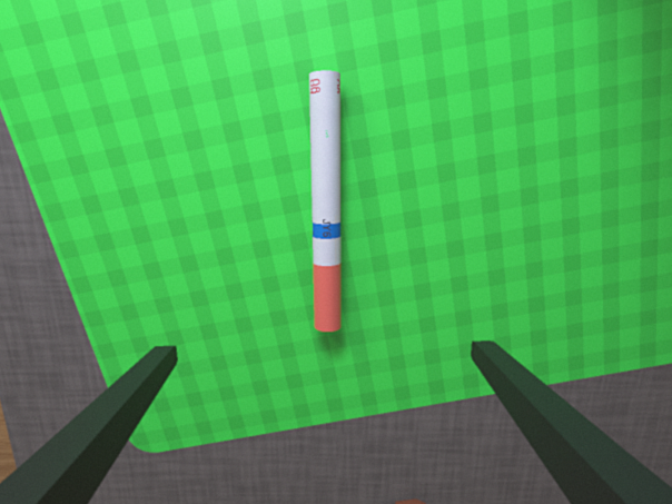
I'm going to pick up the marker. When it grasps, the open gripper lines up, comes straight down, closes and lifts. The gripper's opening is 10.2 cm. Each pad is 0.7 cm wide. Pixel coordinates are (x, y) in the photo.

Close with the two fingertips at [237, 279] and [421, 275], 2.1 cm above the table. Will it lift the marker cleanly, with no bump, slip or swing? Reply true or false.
false
